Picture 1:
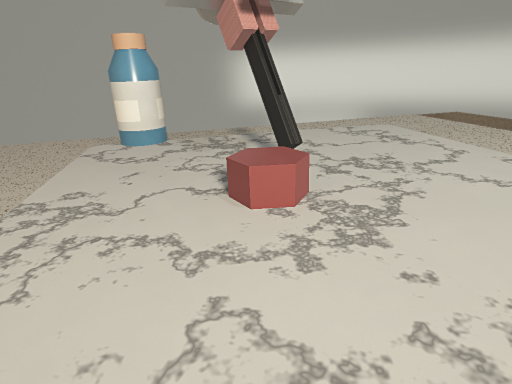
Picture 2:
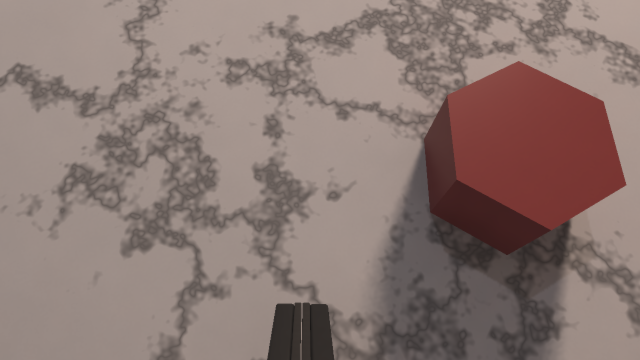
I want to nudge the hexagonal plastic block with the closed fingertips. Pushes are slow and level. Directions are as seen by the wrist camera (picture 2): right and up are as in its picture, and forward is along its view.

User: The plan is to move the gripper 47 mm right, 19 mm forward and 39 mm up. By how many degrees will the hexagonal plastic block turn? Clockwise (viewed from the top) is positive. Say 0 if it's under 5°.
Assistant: 18
